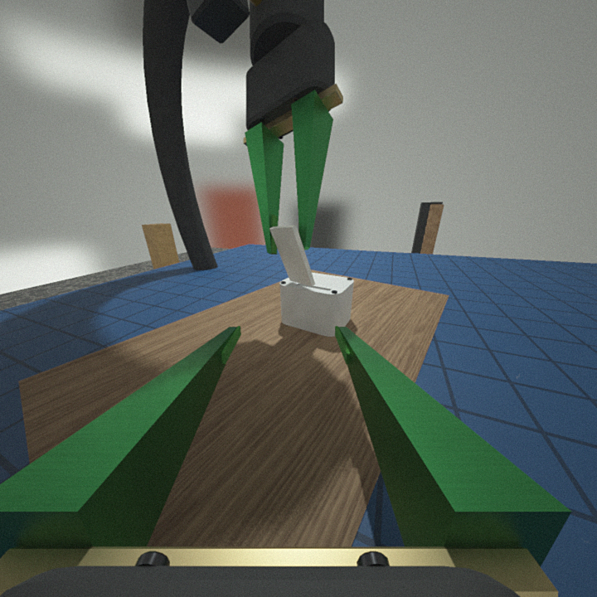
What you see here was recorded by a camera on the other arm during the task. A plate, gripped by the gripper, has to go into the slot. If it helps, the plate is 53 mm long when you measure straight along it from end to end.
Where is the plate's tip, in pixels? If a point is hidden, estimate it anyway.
(302, 282)
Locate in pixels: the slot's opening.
(313, 286)
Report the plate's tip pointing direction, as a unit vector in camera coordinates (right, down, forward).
[0.32, 0.81, 0.49]
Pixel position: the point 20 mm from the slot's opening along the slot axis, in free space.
(313, 265)
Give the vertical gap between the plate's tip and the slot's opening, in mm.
4 mm
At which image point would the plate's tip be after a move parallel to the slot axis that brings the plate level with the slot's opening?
(302, 286)
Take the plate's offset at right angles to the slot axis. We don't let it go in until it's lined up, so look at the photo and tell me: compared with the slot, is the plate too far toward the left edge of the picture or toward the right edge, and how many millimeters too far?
Toward the left edge, 10 mm
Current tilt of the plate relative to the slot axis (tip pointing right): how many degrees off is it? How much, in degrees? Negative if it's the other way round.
18
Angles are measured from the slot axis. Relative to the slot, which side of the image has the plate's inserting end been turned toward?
Right
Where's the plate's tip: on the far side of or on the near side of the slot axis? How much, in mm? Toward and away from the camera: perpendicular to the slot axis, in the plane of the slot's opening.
Can't tell exactly from this view: somewhere between 8 mm to the near side and 4 mm to the far side. A closer look or another angle would help.
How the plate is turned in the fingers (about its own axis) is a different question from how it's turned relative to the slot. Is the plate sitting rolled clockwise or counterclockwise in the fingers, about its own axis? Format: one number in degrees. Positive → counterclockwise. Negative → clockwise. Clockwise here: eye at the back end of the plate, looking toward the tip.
-21
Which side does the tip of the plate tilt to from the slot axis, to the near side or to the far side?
far side
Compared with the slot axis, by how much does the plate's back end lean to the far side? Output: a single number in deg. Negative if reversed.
-9
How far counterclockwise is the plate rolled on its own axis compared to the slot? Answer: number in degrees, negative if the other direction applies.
-21
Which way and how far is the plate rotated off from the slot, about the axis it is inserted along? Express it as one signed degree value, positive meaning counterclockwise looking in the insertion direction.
-21°
